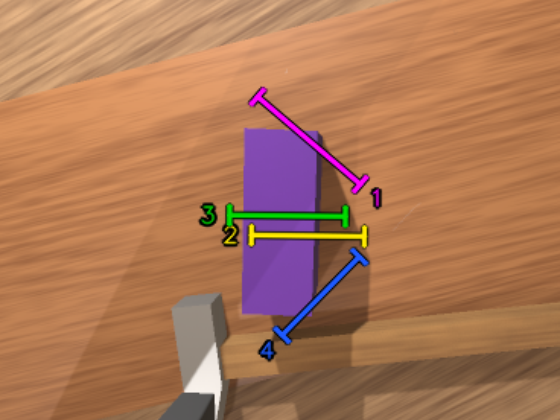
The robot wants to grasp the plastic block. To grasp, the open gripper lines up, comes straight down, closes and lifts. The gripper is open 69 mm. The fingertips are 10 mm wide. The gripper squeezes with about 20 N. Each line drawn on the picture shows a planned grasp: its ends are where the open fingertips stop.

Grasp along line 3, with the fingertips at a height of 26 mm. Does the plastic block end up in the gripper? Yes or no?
Yes
